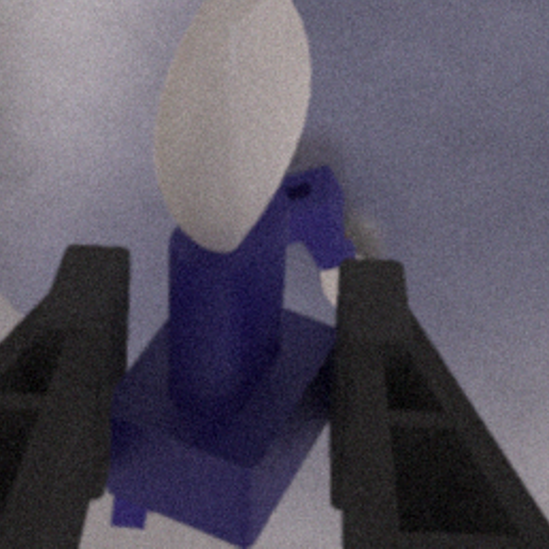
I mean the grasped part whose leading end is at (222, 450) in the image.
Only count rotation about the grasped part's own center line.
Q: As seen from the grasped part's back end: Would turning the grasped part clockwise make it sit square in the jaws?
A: No
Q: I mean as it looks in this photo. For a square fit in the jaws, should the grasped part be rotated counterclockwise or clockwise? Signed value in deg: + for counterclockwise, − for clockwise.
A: 24
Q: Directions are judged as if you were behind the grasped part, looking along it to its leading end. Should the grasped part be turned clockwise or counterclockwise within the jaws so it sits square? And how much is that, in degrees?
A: Counterclockwise, 24°
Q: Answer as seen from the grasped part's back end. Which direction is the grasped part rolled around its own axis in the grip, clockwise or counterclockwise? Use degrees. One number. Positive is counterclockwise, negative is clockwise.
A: -24
